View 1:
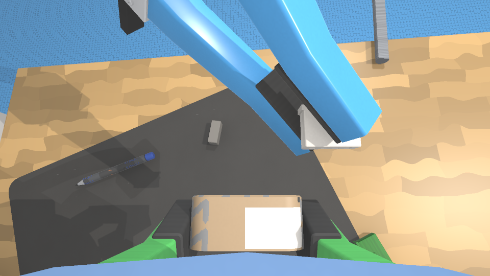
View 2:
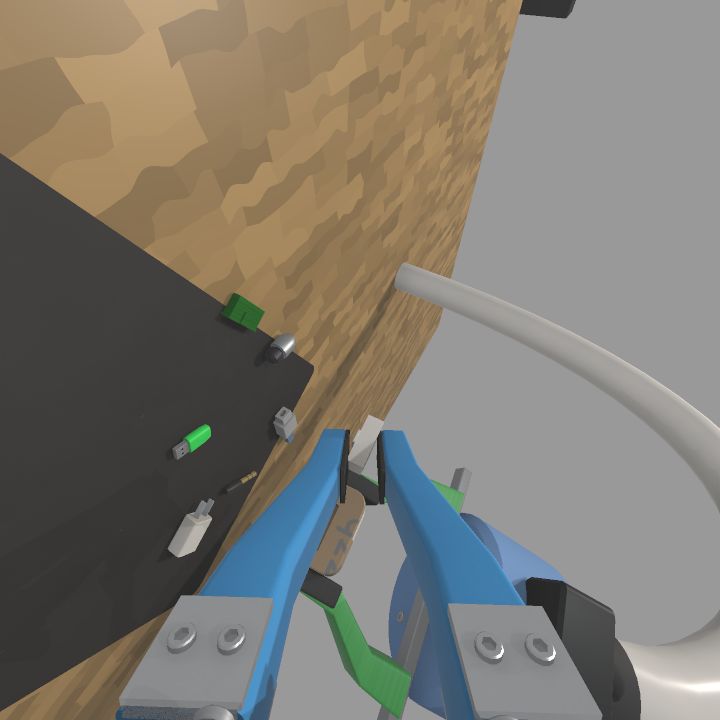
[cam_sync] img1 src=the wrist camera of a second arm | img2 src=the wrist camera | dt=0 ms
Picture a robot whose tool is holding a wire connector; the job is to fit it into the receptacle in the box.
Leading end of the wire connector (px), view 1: x=330, y=148
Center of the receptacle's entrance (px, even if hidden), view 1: x=242, y=196
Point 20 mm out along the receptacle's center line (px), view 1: x=242, y=143
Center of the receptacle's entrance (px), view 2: x=321, y=523
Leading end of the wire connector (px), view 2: x=363, y=451
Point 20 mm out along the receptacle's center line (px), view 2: x=316, y=515
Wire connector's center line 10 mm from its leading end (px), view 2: x=364, y=444
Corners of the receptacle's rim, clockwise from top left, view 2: x=325, y=498, x=339, y=505, x=317, y=551, x=302, y=543
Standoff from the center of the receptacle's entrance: 17 mm
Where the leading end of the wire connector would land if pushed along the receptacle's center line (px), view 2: x=363, y=463
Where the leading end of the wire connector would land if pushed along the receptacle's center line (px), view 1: x=334, y=195
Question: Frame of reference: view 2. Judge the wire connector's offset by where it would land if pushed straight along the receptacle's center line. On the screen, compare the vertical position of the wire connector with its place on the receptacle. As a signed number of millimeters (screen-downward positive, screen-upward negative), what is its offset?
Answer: -27 mm
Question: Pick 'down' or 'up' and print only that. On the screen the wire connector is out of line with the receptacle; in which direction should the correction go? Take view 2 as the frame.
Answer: down
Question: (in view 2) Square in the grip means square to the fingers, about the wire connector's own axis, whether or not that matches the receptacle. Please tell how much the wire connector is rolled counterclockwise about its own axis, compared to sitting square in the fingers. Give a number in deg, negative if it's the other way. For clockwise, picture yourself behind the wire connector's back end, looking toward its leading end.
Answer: -24
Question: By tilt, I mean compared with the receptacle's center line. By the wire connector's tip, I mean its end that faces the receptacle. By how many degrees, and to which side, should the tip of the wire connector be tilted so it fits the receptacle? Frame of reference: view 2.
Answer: 4° to the right
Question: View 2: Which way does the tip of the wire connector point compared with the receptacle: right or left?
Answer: Left
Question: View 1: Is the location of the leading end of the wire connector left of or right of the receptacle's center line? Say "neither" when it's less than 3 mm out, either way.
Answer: Right
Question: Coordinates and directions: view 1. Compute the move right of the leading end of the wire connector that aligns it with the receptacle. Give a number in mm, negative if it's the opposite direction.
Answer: -32
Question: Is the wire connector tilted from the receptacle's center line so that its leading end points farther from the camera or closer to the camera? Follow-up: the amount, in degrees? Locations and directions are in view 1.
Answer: 4° farther
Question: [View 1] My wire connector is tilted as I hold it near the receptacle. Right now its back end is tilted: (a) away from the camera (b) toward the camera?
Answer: b
